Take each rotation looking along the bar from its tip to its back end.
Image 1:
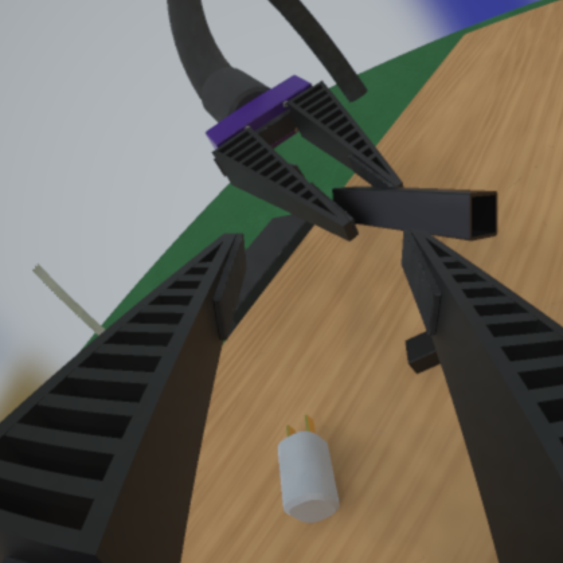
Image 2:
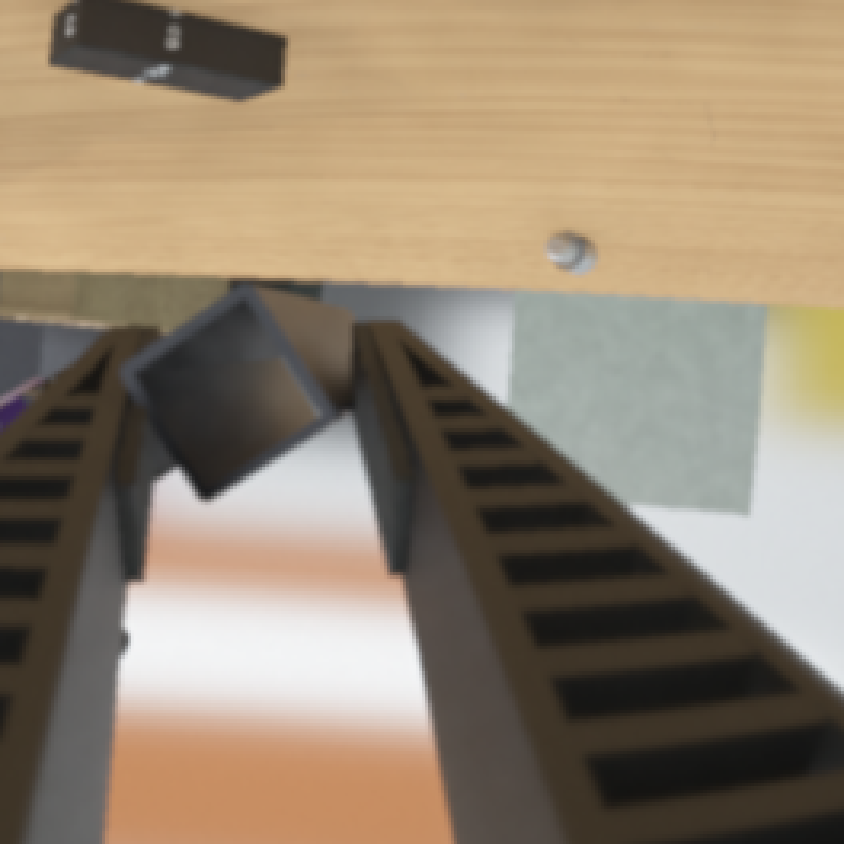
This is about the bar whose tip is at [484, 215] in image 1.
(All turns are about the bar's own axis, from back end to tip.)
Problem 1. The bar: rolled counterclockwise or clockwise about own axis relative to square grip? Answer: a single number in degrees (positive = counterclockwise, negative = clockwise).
-32
